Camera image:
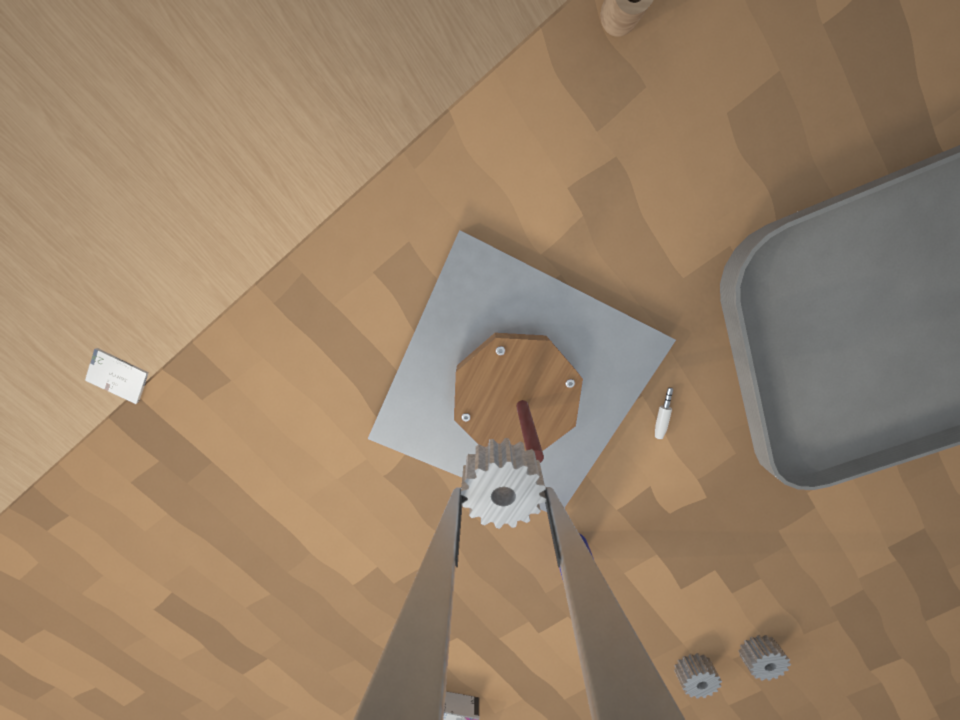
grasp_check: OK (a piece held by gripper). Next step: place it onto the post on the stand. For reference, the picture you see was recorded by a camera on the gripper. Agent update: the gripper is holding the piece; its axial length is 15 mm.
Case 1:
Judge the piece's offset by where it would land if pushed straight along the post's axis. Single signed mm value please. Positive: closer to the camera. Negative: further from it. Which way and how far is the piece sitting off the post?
8
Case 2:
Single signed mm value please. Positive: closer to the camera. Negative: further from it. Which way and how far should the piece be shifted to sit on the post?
-8
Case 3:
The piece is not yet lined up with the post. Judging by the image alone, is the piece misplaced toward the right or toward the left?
Toward the left
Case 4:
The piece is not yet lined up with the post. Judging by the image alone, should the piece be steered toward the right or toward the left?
Toward the right
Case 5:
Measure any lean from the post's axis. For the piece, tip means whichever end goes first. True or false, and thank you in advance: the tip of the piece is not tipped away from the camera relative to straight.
True
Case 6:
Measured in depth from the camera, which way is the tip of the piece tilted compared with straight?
Toward the camera
